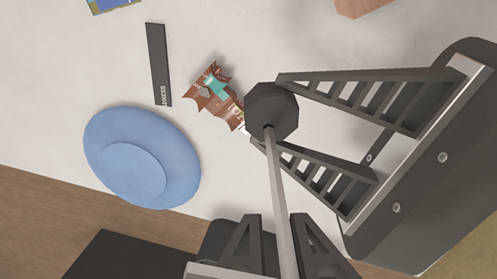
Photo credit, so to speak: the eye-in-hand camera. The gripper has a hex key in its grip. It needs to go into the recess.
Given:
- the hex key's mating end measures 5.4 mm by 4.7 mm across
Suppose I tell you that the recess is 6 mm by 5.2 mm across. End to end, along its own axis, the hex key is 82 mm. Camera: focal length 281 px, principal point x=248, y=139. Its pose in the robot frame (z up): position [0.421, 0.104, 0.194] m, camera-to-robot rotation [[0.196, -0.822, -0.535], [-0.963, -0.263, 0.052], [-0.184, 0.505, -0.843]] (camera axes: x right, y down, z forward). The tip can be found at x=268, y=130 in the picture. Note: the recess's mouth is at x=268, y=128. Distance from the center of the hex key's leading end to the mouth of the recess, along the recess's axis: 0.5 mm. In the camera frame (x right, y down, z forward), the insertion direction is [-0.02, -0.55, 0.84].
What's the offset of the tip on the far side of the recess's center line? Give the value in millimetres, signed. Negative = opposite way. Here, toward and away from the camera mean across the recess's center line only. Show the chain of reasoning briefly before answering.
Tip at x=268, y=130, recess at x=268, y=128
Gap along the axis ≈ 0.5 mm
Pushed straight in, it lands at x=268, y=130
Its miss has a component of 2.0 px to the far side
Scale that way ≈ 1.73 px/mm
Offset = 2.0 / 1.73 = 1.2 mm
Final answer: +1.2
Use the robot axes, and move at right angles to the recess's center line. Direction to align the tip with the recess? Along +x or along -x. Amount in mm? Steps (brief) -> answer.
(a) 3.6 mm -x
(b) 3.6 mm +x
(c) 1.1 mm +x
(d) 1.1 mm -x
Move right ≈ 0.0 mm, along [0.35, -0.92, -0.19]
Move to the far side ≈ -1.2 mm, along [-0.94, -0.34, -0.07]
x: 0.0 × 0.35 + -1.2 × -0.94 = 1.1 mm
Final answer: c
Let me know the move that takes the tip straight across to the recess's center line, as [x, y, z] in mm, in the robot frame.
[1.1, 0.4, 0.1]
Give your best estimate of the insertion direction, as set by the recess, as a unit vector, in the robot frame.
[0.00, 0.20, -0.98]
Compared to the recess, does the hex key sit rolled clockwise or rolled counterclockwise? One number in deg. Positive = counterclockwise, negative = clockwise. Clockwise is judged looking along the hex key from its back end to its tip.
0
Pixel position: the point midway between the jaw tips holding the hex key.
x=275, y=217
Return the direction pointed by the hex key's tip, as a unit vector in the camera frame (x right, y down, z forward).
[-0.02, -0.55, 0.84]
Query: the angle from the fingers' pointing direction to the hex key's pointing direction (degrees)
0
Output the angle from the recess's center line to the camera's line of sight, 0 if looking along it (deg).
31
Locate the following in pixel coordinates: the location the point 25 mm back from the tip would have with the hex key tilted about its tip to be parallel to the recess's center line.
x=273, y=162
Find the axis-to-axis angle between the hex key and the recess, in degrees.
0
